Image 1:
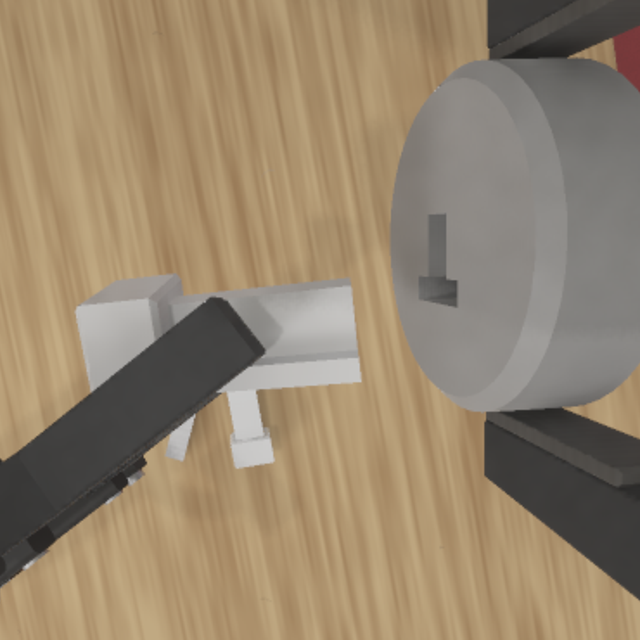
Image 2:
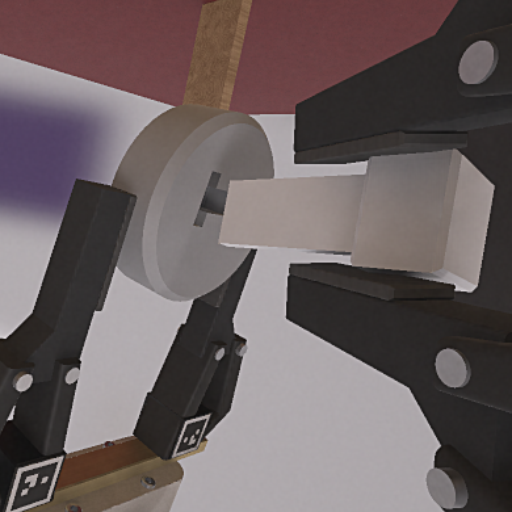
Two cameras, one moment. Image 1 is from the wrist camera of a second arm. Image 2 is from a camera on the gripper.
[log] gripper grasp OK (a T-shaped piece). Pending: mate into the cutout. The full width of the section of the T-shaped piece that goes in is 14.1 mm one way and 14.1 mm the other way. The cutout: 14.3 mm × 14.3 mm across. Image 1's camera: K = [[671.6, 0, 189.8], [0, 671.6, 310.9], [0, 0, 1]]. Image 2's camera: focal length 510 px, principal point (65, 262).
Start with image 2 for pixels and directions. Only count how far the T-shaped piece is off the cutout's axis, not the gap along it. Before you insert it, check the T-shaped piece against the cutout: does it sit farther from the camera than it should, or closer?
Closer
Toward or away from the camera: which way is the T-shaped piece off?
Toward the camera
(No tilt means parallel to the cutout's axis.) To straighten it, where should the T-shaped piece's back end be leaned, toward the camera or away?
It should be leaned away from the camera.
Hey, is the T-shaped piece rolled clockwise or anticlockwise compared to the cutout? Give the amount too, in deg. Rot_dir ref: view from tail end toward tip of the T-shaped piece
clockwise, 7.1°
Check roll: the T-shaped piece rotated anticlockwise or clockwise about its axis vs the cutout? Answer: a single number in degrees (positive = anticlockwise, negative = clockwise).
-7.1
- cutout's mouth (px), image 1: (437, 258)
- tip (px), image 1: (355, 324)
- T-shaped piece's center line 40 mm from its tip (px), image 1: (116, 346)
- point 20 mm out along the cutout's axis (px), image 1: (313, 264)
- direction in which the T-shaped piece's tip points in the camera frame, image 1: [0.97, -0.10, -0.23]
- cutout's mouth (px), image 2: (218, 202)
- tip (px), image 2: (242, 219)
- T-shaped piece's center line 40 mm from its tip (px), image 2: (451, 223)
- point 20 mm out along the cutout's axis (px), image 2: (288, 226)
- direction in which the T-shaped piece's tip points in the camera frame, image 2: [-0.59, -0.09, 0.80]
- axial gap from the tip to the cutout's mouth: 13.9 mm
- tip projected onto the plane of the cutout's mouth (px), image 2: (194, 202)
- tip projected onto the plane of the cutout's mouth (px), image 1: (440, 320)
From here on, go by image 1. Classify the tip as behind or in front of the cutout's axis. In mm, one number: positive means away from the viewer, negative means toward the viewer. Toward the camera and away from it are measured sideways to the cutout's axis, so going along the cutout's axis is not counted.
-0.3
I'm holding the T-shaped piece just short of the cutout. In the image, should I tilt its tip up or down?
Down
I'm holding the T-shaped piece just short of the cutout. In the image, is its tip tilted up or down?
Up
